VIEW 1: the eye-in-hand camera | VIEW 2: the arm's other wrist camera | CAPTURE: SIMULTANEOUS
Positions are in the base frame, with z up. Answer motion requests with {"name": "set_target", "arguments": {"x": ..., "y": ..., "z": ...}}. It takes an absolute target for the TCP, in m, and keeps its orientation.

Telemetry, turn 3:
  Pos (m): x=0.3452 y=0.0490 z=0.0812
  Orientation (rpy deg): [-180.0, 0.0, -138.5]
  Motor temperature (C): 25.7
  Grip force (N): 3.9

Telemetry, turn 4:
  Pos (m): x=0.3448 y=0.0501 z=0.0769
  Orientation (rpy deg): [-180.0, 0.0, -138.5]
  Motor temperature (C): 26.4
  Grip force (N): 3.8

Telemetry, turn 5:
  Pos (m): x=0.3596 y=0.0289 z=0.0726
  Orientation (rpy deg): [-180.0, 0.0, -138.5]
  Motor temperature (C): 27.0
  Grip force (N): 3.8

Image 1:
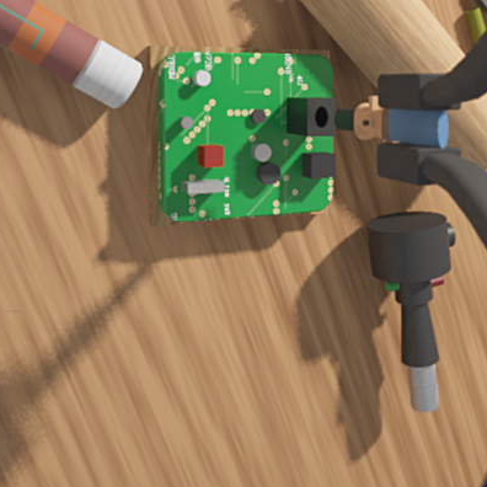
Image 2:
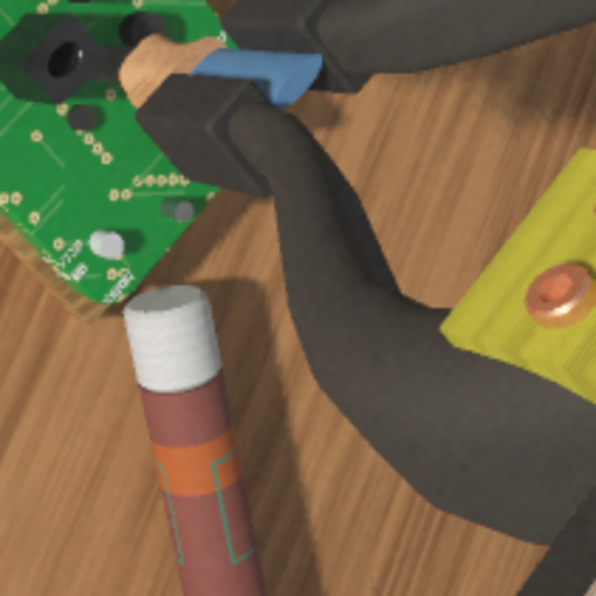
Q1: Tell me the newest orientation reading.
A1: [-180.0, 0.0, -138.5]
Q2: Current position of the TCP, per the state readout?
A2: x=0.3596 y=0.0289 z=0.0726
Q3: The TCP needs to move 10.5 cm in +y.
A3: {"name": "set_target", "arguments": {"x": 0.3596, "y": 0.1339, "z": 0.0726}}
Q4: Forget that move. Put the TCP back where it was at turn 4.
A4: {"name": "set_target", "arguments": {"x": 0.3448, "y": 0.0501, "z": 0.0769}}
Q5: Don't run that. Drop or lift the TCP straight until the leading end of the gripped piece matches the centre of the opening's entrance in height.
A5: {"name": "set_target", "arguments": {"x": 0.3596, "y": 0.0289, "z": 0.0608}}
